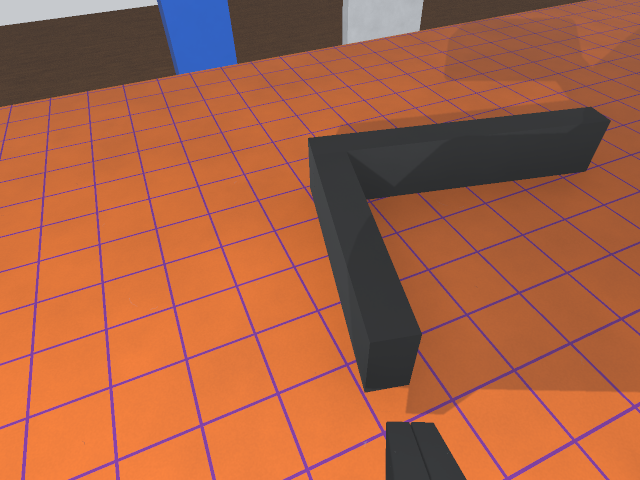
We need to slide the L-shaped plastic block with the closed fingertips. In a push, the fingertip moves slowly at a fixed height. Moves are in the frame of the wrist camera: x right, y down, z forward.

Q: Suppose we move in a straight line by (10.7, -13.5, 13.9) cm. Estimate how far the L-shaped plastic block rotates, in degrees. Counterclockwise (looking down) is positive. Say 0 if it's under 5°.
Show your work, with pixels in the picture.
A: The push goes from (409, 455) to (537, 116).
In the picture, it goes mostly up.
The center of mass is at (420, 188). Projected to the push's height, it's at (423, 175).
The push's line passes right of the center of mass.
Pushing up, right of the center of mass, turns it counterclockwise.
Answer: 15

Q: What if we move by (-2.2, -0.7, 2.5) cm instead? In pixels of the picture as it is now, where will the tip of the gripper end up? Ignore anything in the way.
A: (329, 396)
